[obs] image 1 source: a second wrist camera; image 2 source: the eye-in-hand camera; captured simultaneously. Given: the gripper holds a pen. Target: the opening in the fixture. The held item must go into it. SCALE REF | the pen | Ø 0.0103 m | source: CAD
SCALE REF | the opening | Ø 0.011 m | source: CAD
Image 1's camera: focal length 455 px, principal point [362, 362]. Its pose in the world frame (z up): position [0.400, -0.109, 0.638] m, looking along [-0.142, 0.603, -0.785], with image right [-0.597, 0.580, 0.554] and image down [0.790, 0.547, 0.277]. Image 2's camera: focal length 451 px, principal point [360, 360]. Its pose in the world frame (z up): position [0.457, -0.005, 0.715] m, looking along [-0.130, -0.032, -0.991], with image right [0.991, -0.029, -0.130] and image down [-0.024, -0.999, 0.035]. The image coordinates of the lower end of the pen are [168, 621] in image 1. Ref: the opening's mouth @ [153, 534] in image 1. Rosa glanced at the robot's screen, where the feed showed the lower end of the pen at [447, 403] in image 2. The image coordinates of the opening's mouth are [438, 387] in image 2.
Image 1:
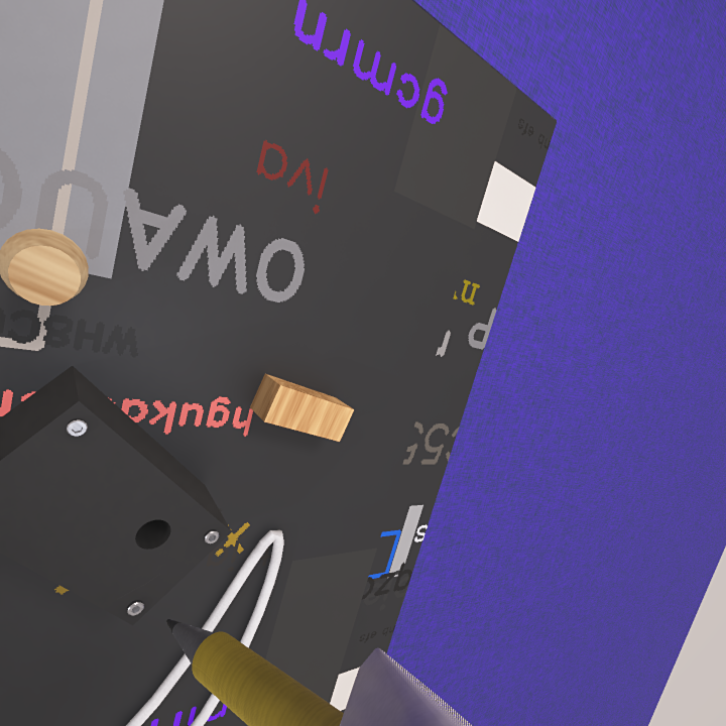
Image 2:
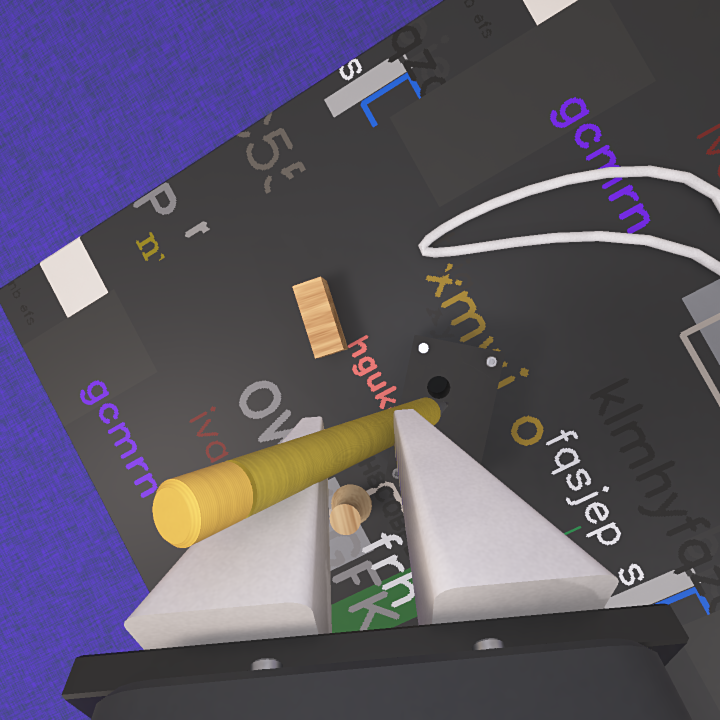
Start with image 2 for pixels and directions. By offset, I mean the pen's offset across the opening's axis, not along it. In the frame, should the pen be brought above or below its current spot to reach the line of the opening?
Above
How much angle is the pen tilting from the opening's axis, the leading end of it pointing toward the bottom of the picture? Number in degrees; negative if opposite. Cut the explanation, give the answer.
-1
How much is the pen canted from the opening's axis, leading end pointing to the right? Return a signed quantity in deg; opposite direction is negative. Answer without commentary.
22
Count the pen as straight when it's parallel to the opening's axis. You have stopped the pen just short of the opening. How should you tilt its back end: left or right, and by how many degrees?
Right, 22°
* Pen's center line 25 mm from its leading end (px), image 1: [217, 659]
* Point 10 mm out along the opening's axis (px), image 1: [159, 552]
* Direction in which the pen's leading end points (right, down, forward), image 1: [-0.73, 0.04, 0.68]
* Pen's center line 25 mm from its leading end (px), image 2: [424, 412]
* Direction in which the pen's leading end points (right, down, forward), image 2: [0.49, -0.04, 0.87]
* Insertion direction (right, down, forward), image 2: [0.13, -0.04, 0.99]
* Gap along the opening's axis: 39 mm
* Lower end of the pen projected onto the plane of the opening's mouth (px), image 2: [442, 393]
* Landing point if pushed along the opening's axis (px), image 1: [142, 536]
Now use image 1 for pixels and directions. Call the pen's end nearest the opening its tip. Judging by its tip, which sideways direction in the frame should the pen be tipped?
Right
